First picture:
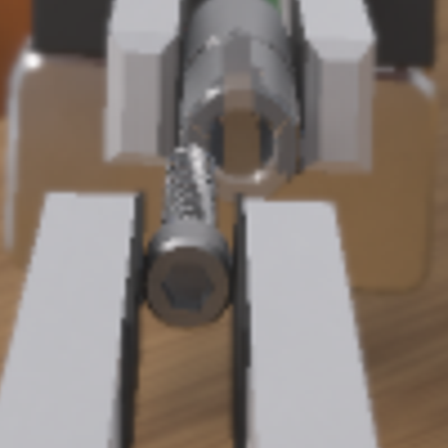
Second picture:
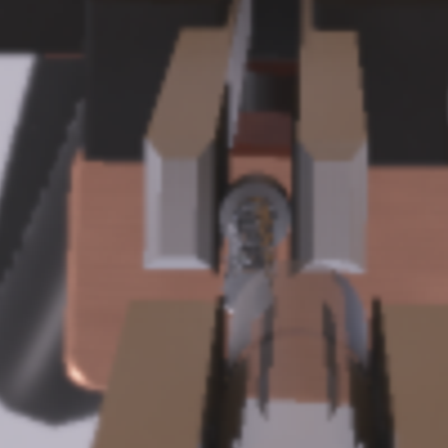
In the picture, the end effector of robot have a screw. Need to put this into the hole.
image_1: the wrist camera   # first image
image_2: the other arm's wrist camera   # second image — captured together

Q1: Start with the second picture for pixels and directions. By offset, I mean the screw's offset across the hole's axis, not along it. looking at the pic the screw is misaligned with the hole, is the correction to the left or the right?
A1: to the right

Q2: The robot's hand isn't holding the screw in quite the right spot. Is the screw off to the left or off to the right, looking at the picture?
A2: It's off to the left.

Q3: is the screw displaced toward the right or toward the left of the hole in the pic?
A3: toward the left
